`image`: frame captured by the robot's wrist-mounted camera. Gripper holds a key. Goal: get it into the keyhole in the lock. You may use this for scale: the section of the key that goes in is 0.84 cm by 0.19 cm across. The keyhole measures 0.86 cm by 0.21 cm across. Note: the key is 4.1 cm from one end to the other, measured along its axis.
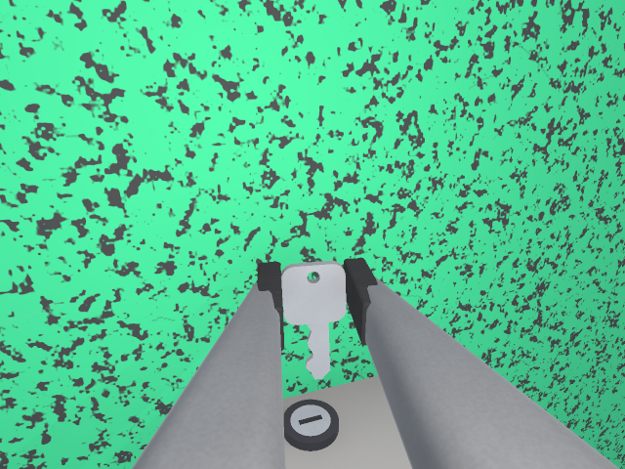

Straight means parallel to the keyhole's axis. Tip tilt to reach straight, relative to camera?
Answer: 2° away from the camera.
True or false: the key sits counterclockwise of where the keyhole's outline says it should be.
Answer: False.
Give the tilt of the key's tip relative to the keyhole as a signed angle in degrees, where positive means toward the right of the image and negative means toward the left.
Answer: +3°
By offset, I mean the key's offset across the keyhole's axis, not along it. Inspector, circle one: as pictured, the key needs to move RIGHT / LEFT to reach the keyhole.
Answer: Left
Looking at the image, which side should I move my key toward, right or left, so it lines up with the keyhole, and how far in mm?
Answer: Left, 2.6 mm
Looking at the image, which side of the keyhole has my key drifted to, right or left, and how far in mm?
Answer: Right, 2.6 mm
